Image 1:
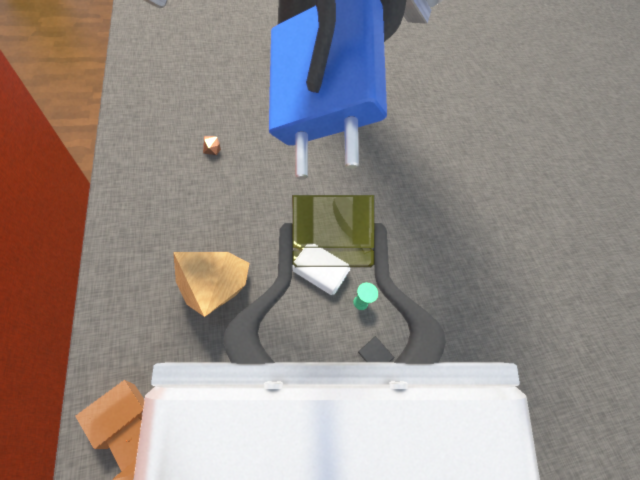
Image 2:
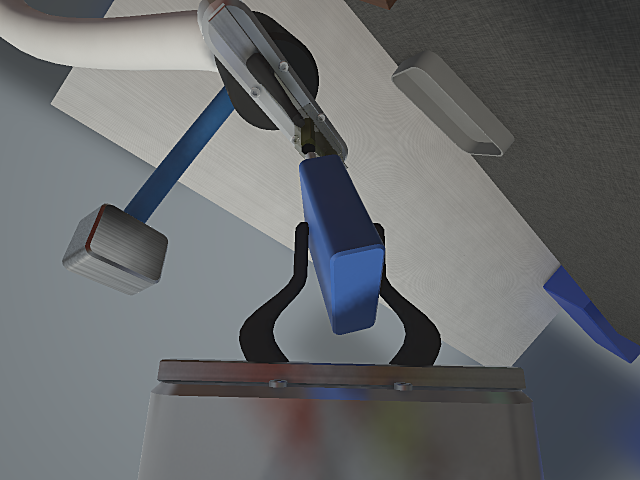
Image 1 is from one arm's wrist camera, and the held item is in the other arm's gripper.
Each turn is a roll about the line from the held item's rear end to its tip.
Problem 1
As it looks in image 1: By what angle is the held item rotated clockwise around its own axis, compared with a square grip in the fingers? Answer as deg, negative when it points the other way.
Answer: 3
